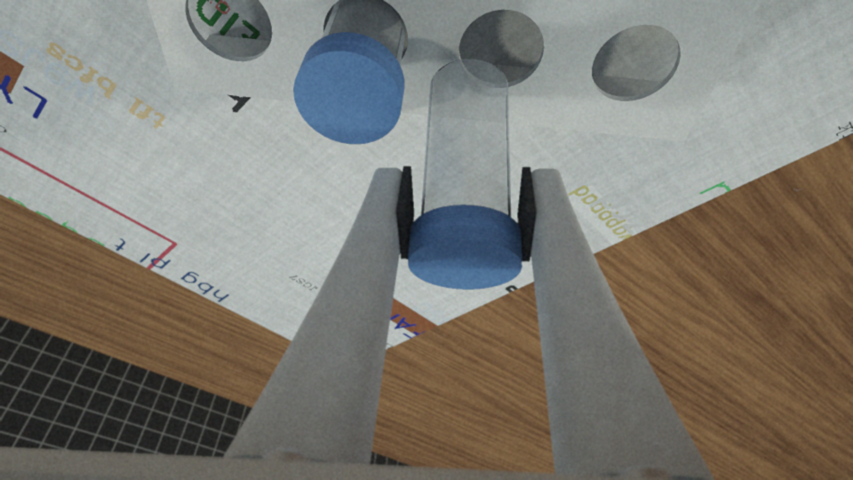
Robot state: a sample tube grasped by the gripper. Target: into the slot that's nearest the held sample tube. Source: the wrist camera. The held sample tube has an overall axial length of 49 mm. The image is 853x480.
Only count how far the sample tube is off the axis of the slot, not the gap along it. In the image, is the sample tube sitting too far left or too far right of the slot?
Left
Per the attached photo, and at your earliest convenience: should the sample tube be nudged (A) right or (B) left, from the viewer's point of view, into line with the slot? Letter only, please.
A
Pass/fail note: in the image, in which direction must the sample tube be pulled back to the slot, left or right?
Right
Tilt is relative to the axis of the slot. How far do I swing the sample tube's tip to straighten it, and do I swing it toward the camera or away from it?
13°, away from the camera
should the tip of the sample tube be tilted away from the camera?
yes
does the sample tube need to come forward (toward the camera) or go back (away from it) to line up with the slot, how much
forward, 4.5 mm
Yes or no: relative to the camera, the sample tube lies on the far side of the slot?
Yes
